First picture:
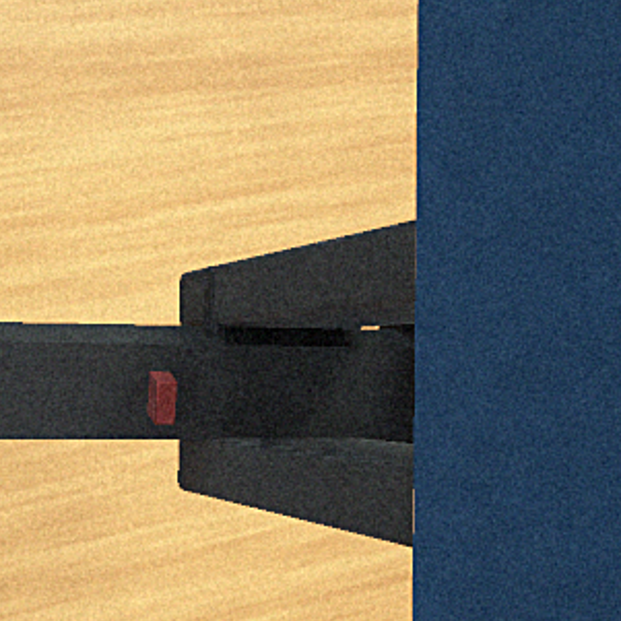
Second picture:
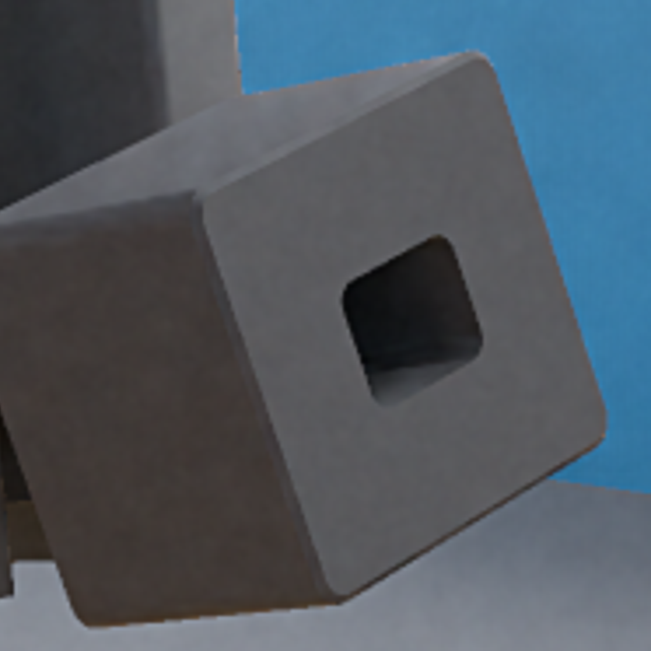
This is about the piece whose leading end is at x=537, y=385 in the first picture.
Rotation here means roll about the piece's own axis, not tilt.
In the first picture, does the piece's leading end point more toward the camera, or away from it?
Away
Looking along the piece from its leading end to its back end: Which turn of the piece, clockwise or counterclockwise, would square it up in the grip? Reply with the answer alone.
Clockwise
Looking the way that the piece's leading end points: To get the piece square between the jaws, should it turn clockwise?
No
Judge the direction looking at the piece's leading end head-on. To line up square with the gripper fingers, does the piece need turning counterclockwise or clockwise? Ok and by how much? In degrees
14.9° clockwise
